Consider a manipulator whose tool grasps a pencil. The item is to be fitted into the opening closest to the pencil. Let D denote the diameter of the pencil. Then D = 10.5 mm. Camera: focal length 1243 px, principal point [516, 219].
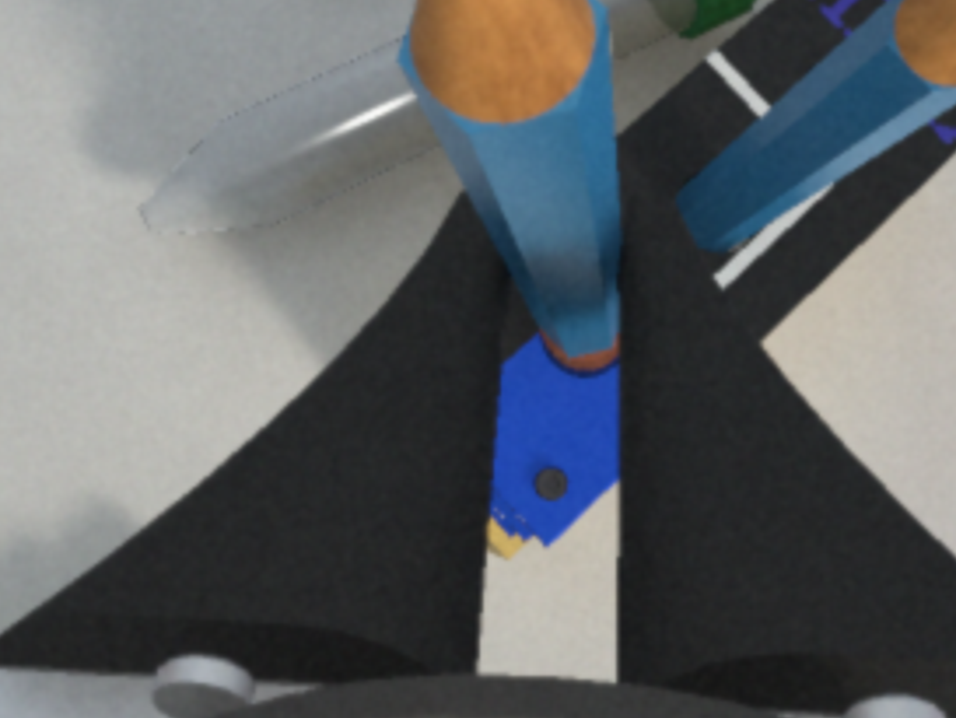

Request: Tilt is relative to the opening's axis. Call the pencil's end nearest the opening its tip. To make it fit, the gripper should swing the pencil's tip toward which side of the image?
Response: Left

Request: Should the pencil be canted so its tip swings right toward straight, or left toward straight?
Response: Left

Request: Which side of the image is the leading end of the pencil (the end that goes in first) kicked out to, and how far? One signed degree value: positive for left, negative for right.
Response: -13°
